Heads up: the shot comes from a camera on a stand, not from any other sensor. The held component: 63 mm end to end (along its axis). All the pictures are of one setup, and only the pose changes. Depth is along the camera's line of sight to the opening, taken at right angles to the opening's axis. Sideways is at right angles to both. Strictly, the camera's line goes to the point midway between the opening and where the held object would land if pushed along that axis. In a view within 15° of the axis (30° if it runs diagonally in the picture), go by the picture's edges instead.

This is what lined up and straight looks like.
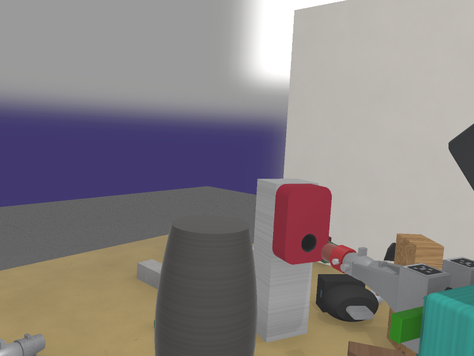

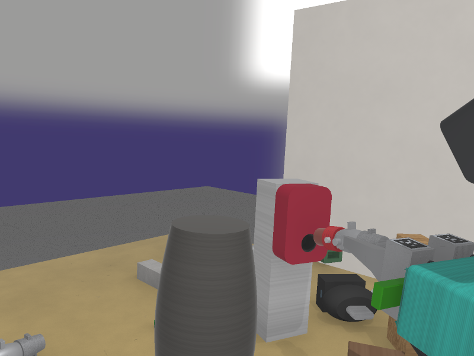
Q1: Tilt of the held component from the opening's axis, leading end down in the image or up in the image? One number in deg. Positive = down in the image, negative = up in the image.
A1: 10
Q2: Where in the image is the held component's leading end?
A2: (319, 236)
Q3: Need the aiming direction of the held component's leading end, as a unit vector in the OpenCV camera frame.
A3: [-0.47, 0.06, 0.88]

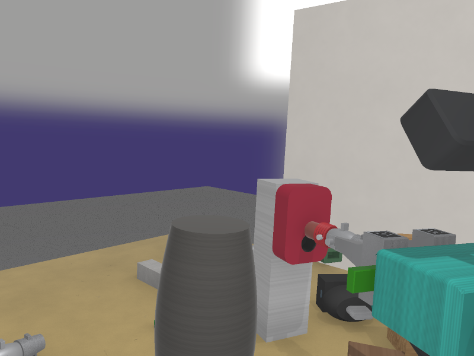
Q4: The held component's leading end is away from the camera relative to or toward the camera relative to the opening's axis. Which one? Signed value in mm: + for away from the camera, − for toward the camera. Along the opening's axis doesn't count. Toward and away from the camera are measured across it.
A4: -4.8
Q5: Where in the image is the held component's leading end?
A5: (310, 229)
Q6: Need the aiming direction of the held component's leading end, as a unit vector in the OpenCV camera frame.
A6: [-0.55, -0.13, 0.83]

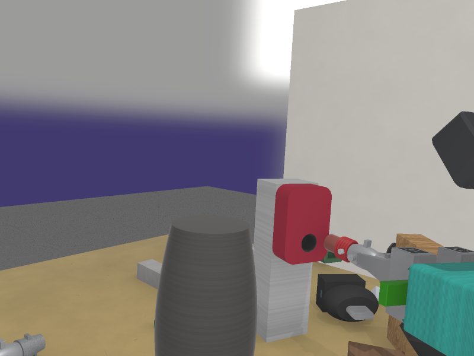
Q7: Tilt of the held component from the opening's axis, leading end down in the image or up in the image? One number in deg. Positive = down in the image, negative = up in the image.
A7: 0
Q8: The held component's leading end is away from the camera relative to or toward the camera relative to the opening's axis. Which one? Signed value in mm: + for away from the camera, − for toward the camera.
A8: 14.2
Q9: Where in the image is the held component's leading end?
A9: (329, 241)
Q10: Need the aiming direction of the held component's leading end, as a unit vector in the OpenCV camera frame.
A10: [-0.58, -0.19, 0.79]

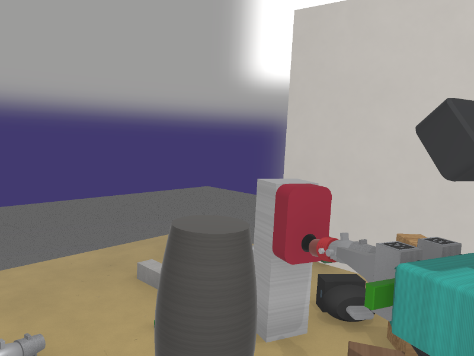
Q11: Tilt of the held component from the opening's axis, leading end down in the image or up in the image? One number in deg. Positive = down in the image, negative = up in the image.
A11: 11
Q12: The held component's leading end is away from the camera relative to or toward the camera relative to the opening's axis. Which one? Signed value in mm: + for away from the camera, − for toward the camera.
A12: 1.5
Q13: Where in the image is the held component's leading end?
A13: (315, 247)
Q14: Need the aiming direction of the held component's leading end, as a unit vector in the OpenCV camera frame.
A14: [-0.44, 0.09, 0.89]
